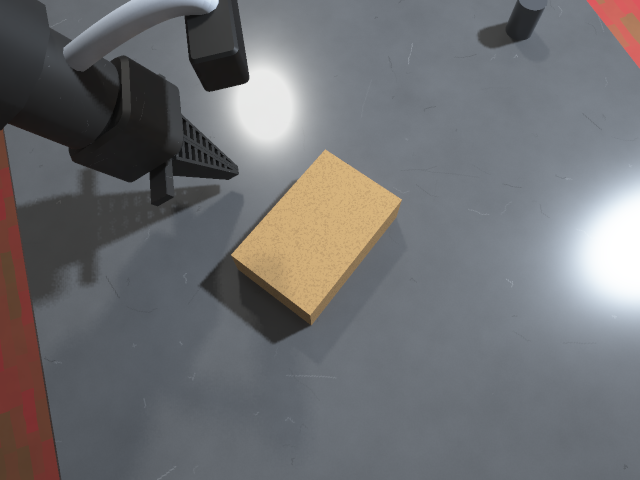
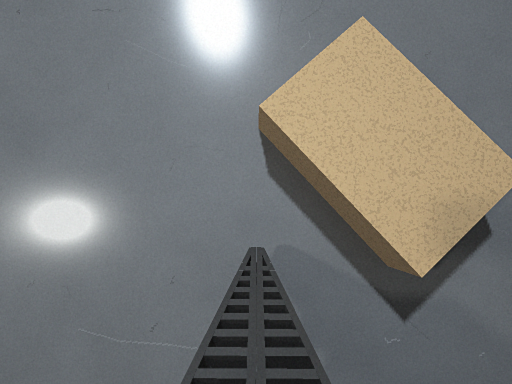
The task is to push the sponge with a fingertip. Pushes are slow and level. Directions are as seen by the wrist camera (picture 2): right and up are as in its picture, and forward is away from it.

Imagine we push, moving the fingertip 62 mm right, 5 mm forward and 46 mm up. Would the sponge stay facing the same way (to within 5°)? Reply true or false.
false

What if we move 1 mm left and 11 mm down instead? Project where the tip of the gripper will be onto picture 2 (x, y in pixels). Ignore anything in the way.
(255, 277)

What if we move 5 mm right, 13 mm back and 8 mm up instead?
(268, 244)

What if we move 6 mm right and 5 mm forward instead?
(268, 253)

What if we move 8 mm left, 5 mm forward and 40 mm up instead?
(241, 175)
